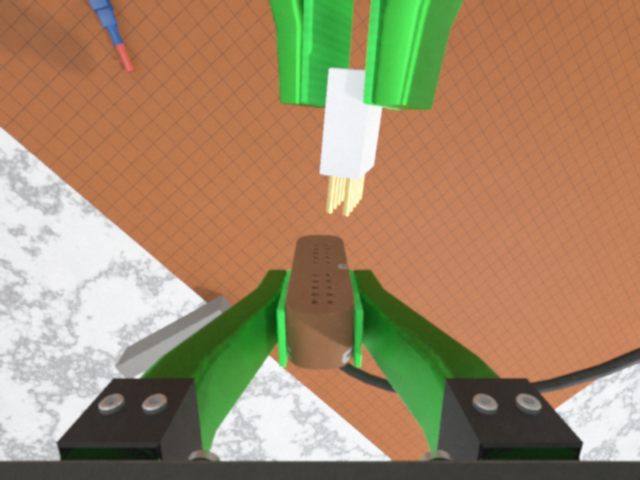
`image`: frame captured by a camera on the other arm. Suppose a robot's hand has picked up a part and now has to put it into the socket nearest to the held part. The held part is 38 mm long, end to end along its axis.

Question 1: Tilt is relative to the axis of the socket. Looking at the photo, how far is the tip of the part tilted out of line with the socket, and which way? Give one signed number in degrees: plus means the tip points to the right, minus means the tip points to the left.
-5°
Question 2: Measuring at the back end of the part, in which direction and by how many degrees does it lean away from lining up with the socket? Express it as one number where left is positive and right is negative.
-5°
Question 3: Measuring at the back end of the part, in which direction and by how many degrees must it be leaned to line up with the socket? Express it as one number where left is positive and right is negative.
+5°
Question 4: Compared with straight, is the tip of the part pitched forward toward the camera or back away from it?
The tip is pitched back away from the camera.
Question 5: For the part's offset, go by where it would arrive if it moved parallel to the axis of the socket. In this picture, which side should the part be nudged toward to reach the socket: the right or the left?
It should be nudged toward the left.
